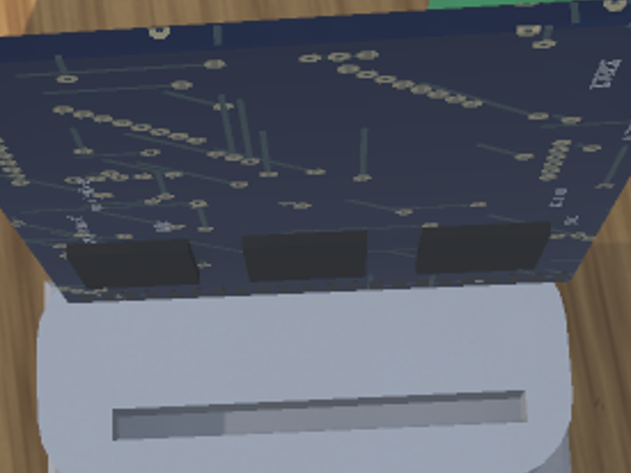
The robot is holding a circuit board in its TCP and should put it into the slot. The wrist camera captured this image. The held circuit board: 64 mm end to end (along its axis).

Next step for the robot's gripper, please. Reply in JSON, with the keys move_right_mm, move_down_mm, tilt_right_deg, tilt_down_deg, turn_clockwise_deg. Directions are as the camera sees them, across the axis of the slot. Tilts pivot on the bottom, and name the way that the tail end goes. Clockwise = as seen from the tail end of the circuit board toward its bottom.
{"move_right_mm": -0.5, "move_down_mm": 5.3, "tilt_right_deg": 0, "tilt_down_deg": 0, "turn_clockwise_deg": -1}

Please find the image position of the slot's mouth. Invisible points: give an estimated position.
[316, 415]

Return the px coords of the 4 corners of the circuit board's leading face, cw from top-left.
[72, 286], [564, 264], [565, 282], [72, 303]

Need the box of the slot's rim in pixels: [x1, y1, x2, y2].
[111, 390, 527, 440]

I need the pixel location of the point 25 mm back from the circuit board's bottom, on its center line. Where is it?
[309, 212]

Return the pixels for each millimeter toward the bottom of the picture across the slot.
8.7

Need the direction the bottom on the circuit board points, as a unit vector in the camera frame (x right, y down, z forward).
[0.13, 0.22, 0.97]

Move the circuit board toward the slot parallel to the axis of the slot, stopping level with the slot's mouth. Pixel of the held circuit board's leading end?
[319, 369]
